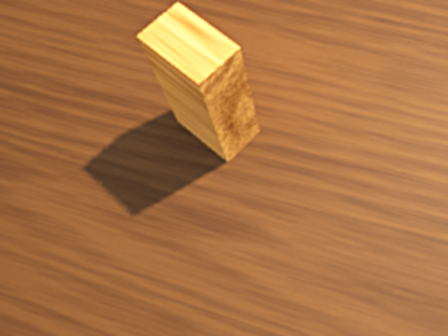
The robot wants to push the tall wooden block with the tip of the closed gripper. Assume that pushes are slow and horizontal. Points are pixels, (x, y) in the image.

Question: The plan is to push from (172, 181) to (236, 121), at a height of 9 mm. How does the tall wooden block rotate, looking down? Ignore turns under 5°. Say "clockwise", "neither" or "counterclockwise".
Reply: counterclockwise
